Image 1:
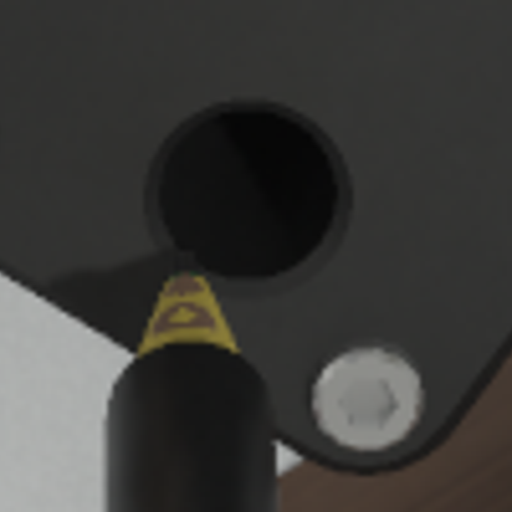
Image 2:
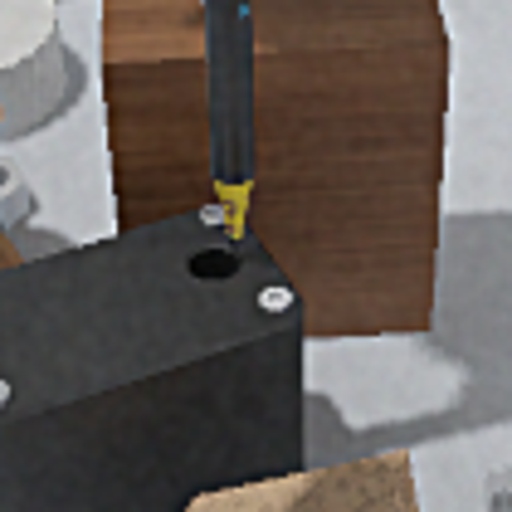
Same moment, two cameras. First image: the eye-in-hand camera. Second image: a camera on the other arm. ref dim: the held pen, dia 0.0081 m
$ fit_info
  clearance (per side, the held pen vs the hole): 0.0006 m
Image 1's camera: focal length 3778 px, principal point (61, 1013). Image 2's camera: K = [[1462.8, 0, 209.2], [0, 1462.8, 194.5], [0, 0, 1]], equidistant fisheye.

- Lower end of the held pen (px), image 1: (185, 257)
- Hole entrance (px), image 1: (247, 201)
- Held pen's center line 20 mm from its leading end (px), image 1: (190, 433)
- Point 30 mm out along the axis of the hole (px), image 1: (241, 432)
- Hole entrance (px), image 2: (213, 261)
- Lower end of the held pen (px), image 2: (235, 254)
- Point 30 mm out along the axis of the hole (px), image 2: (206, 131)
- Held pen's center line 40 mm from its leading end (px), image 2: (229, 66)
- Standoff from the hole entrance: 1.2 mm
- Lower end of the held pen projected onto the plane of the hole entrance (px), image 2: (235, 259)
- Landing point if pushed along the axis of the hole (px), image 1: (186, 248)
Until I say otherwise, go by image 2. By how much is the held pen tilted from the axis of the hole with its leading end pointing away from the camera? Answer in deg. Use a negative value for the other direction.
-4
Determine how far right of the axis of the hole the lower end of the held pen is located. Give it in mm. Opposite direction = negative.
4.1
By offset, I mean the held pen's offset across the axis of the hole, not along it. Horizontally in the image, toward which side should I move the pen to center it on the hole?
The left.
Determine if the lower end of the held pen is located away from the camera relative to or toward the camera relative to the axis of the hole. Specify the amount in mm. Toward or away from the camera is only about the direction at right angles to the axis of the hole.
Away, 0.3 mm
